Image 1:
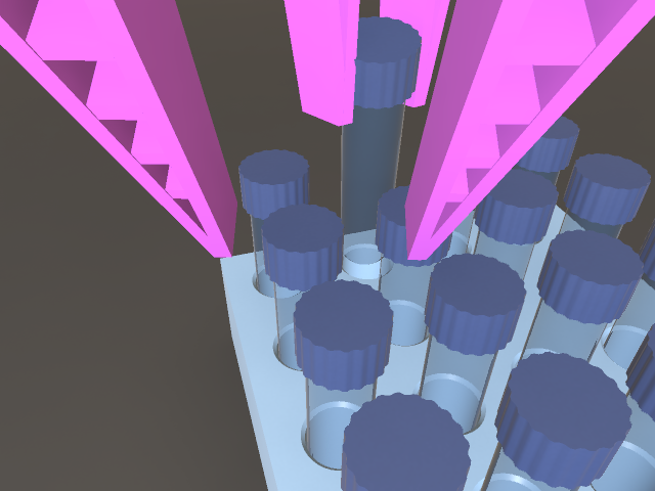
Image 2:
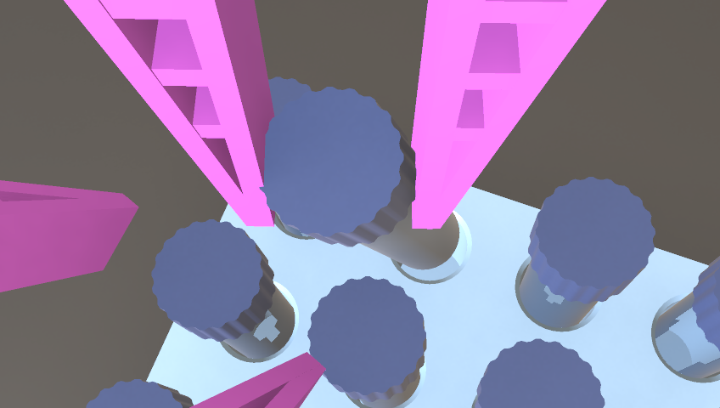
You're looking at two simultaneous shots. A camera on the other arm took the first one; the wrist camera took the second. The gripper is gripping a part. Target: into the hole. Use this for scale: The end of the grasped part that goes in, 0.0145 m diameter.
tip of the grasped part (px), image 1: (363, 247)
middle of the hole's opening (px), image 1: (366, 260)
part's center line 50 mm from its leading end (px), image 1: (372, 114)
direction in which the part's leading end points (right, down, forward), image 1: [0.01, 0.63, 0.78]
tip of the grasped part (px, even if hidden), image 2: (423, 233)
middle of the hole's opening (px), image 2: (429, 243)
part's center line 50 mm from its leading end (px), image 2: (365, 189)
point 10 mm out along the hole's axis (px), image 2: (429, 228)
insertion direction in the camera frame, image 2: [0.09, 0.33, 0.94]
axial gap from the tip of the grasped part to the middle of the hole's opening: 5.7 mm
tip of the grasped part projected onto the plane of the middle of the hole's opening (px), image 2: (424, 242)
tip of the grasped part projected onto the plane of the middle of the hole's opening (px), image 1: (363, 261)
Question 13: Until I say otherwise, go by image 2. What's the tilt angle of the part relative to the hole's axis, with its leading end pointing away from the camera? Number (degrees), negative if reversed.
9
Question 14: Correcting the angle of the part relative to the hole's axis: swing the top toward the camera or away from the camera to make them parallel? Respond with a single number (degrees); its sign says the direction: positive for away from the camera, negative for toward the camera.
9
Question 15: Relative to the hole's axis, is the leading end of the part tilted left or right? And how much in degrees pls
right, 9°
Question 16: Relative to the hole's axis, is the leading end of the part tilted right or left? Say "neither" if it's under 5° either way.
right
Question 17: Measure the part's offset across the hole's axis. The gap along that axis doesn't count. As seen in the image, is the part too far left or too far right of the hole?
Too far left
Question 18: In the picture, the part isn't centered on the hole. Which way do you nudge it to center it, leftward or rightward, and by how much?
Rightward, 1.1 mm
